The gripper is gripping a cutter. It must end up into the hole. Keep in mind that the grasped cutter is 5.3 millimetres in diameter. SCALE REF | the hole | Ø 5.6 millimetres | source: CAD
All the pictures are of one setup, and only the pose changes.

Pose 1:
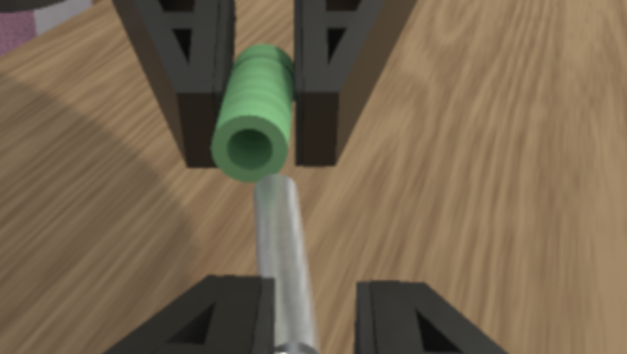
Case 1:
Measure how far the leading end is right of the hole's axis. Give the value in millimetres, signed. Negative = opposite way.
4
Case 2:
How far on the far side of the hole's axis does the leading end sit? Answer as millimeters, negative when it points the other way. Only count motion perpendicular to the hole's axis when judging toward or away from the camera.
4
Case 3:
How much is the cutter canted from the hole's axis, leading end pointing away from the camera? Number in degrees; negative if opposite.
1.2
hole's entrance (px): (249, 149)
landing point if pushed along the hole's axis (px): (276, 179)

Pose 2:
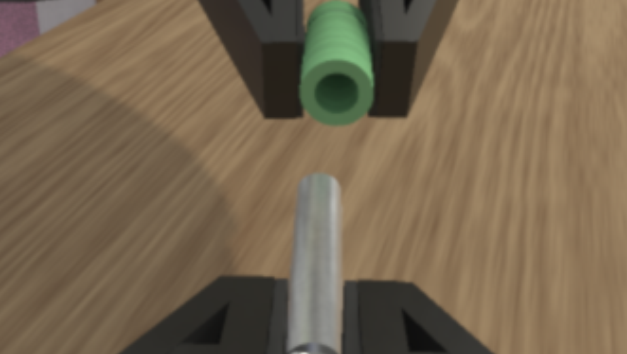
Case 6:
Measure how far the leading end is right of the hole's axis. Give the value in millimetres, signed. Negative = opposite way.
-2
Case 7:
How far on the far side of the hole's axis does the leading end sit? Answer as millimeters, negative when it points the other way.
8
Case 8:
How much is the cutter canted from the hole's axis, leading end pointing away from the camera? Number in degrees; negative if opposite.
0.0
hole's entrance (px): (336, 93)
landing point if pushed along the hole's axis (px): (320, 152)

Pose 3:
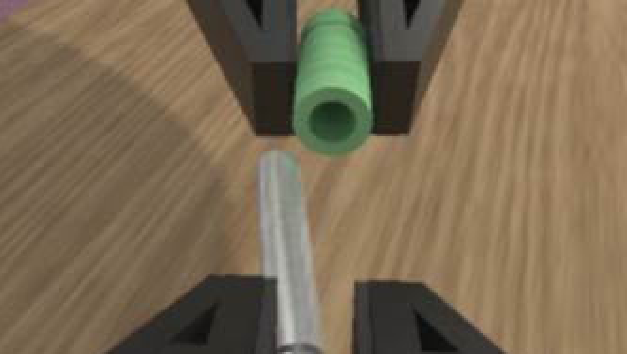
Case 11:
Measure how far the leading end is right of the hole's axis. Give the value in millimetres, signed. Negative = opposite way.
-6
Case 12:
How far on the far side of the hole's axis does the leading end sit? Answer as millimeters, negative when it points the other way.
6
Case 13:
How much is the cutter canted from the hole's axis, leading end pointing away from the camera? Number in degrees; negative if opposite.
-2.1
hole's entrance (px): (332, 122)
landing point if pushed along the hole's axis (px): (277, 162)

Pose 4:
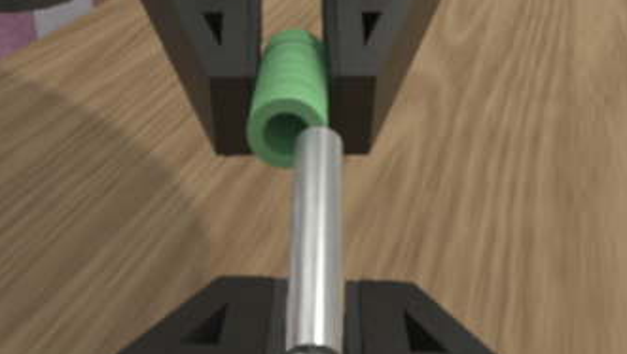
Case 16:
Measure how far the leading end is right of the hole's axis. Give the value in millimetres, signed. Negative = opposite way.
4
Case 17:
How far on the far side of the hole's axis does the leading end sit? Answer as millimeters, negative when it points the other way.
0
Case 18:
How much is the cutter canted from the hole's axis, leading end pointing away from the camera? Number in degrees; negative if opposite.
-12.8
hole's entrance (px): (286, 134)
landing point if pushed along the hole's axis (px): (318, 139)

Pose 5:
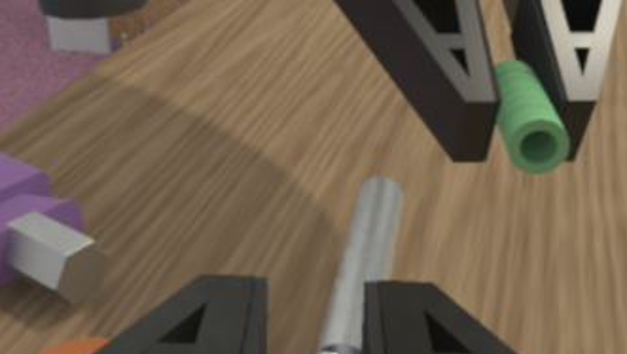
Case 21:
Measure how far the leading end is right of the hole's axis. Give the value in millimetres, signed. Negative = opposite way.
-21
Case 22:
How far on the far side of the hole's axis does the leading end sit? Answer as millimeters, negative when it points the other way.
-15
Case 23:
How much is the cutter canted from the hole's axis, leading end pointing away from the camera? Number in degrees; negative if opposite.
3.0
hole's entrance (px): (538, 147)
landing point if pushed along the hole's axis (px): (372, 97)
